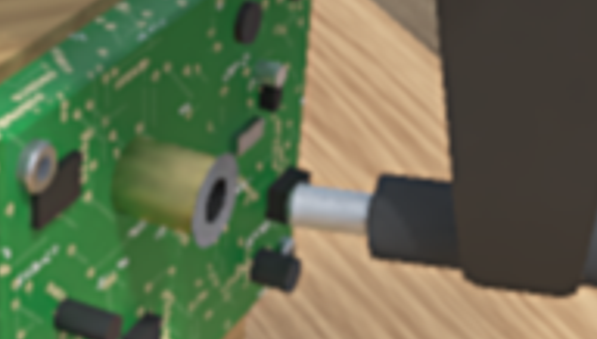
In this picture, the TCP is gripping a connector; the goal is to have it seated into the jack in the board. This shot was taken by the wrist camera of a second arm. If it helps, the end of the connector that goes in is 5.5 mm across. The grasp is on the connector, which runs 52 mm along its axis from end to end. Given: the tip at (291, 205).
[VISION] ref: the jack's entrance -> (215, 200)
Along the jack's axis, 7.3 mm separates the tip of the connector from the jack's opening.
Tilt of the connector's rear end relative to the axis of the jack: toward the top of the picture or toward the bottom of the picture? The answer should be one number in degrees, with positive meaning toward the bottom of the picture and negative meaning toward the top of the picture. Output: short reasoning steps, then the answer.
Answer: Tip at (291, 205)
10 mm back along its center line: (369, 214)
If it were straight, that would be at (364, 227)
The difference has a component of 13.1 px toward the top of the picture
At about 8.1 px/mm, that's 13.1 / 8.1 = 1.6 mm
Its rear end leans asin(1.6 / 10) = 9° that way, so its tip points toward the bottom of the picture
Answer: -9
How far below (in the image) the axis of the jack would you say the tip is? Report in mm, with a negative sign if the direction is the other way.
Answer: -2.2
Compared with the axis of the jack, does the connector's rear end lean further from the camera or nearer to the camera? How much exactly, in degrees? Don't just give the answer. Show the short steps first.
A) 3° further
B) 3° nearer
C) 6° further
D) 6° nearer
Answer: Tip at (291, 205)
10 mm back along its center line: (369, 214)
If it were straight, that would be at (364, 227)
The difference has a component of 2.7 px further from the camera
At about 2.44 px/mm, that's 2.7 / 2.44 = 1.1 mm
Its rear end leans asin(1.1 / 10) = 6° that way, so its tip points nearer to the camera
Answer: C
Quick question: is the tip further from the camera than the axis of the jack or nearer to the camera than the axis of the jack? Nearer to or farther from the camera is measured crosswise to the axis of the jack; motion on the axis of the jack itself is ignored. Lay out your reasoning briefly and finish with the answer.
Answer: Tip at (291, 205), jack at (215, 200)
Gap along the axis ≈ 7.3 mm
Pushed straight in, it lands at (238, 189)
Its miss has a component of 18.9 px further from the camera
Scale that way ≈ 2.99 px/mm
Offset = 18.9 / 2.99 = 6.3 mm
Answer: further
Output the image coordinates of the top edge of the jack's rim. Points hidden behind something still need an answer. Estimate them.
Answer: (223, 176)
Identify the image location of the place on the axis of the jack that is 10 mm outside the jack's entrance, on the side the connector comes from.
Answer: (288, 222)
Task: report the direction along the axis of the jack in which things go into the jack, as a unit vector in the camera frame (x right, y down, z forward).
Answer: [-0.90, -0.28, 0.32]
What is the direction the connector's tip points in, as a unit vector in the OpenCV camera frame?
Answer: [-0.97, -0.13, 0.22]
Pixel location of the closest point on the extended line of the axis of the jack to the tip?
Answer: (269, 216)
